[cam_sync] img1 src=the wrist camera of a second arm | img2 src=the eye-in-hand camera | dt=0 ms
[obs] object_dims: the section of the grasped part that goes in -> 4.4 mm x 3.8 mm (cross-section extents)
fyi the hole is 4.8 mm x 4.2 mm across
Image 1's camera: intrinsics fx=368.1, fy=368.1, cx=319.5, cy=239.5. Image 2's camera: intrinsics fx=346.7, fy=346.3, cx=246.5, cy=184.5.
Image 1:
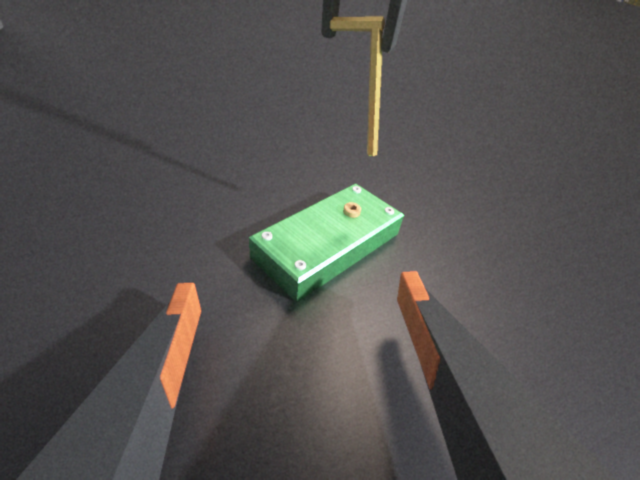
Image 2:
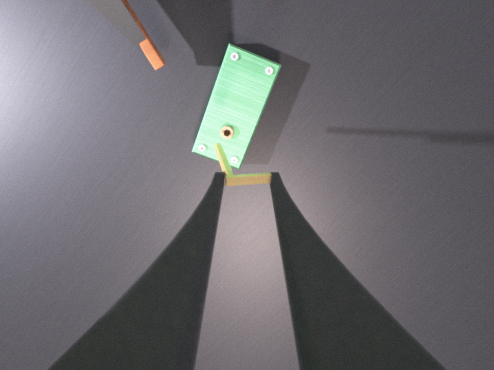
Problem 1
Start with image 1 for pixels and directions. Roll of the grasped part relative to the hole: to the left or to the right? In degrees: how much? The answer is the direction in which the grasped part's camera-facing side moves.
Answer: Can't tell exactly from this view: probably between 4 degrees left and 29 degrees right. I'd look again from closer, or from another side.

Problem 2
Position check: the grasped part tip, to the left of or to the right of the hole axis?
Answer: right

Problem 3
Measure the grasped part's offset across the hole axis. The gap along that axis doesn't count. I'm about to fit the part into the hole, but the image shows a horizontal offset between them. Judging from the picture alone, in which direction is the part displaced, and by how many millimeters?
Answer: Right, 4 mm.

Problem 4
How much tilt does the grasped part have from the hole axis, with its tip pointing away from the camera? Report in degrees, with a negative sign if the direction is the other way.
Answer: -6

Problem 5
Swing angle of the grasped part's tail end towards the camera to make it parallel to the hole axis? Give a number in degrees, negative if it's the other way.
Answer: +6
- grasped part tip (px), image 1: (372, 154)
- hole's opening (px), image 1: (352, 207)
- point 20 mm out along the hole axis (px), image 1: (359, 171)
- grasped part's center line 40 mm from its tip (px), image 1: (376, 48)
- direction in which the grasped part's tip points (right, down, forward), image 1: [0.05, 0.81, 0.58]
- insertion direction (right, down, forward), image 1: [-0.10, 0.73, 0.68]
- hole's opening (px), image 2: (227, 133)
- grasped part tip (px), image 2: (217, 146)
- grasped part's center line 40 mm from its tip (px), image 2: (228, 173)
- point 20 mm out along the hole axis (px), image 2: (225, 140)
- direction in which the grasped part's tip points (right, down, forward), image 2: [-0.19, -0.40, 0.90]
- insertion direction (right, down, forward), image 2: [0.00, -0.35, 0.94]
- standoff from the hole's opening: 29 mm
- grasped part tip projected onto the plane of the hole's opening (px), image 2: (221, 134)
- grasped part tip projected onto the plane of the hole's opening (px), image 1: (359, 208)
